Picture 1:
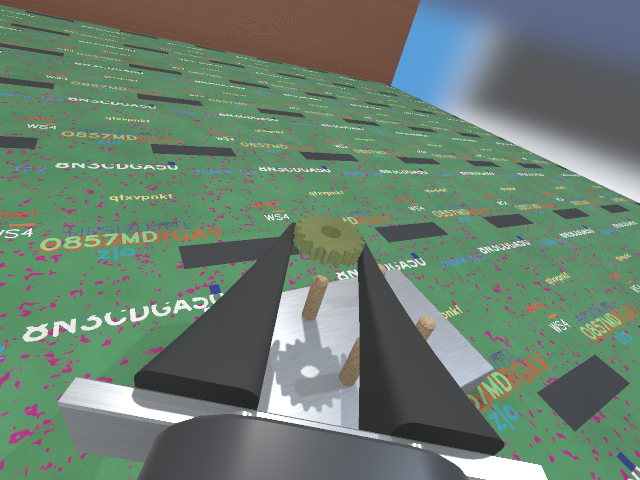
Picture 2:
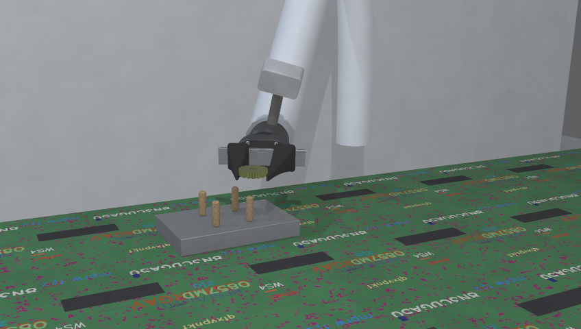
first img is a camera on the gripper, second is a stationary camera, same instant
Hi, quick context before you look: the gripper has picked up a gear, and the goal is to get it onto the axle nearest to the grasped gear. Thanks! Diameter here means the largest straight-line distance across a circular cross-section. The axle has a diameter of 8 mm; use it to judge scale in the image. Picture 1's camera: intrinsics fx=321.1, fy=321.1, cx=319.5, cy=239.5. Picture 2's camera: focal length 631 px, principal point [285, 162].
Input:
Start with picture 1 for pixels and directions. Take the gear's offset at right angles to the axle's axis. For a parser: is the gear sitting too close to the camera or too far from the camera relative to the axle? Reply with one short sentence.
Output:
It is too close to the camera.
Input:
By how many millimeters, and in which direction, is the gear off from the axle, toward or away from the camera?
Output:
3.8 mm toward the camera
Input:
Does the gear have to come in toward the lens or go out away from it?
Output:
out
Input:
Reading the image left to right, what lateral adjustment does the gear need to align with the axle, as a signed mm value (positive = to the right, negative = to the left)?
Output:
+2.6 mm
